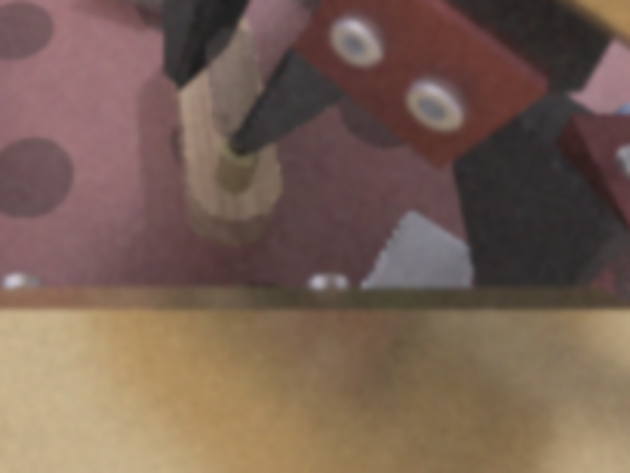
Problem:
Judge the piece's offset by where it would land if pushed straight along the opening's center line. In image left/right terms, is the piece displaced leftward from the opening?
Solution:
Yes

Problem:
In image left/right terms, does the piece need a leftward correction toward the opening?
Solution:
No

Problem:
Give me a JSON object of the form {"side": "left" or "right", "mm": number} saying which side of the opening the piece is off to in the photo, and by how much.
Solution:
{"side": "left", "mm": 1.1}

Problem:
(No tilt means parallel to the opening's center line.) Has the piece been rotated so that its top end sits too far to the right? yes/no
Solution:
no

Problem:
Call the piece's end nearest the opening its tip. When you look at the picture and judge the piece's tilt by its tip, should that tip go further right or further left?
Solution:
The tip should go further left.

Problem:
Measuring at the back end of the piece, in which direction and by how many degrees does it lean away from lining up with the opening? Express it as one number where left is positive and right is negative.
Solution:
+10°

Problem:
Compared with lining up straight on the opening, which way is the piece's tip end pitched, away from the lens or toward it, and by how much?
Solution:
Toward the lens, 5°
